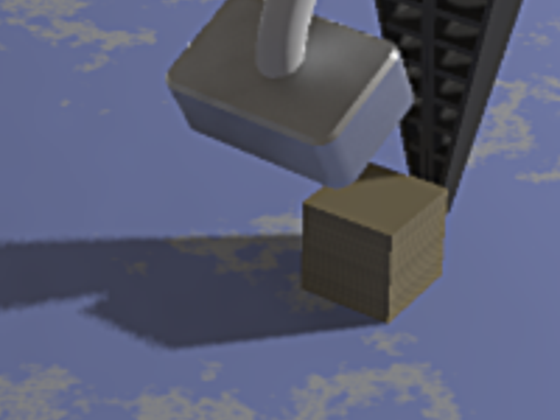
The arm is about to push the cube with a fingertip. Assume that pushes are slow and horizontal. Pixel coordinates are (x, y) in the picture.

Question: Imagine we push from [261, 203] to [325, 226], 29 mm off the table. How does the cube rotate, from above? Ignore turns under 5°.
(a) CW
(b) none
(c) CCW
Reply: c
